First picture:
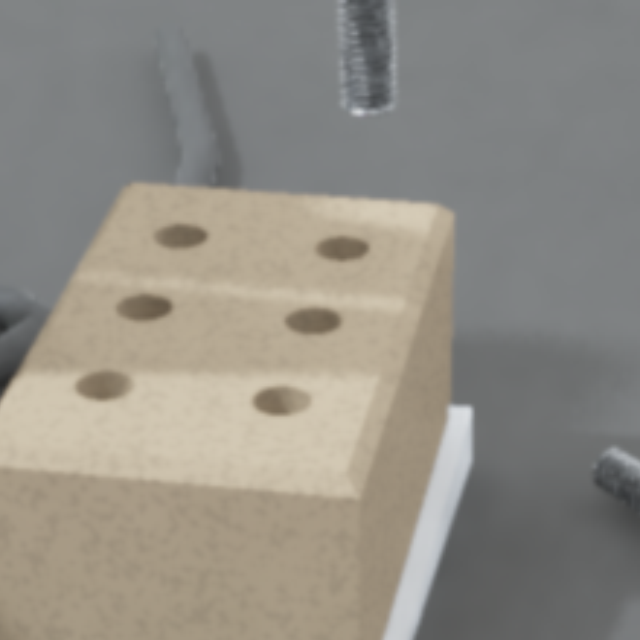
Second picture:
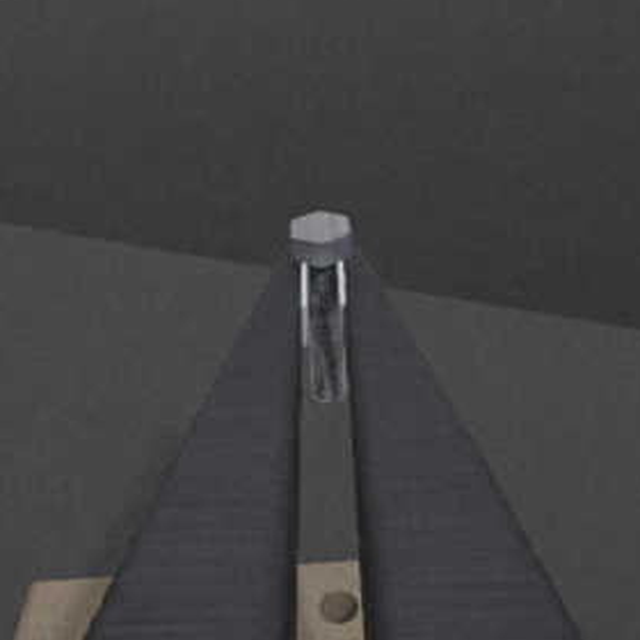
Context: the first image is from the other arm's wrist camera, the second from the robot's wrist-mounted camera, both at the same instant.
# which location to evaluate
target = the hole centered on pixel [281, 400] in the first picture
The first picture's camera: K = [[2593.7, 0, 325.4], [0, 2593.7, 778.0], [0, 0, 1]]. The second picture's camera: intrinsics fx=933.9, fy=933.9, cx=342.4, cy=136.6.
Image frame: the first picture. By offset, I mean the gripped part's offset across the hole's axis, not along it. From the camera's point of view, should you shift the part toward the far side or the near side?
The far side
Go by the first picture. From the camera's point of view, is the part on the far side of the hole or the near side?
The near side
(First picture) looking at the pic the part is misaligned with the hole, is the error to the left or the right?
to the right
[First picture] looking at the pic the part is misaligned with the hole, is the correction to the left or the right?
to the left
